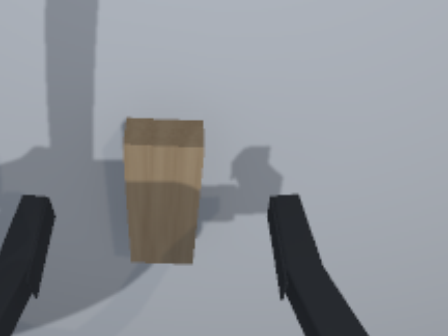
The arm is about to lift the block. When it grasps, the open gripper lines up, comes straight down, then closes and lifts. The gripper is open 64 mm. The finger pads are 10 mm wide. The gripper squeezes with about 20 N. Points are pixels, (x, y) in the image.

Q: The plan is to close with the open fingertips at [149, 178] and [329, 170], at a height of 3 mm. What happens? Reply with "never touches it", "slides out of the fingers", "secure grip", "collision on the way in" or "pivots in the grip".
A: collision on the way in
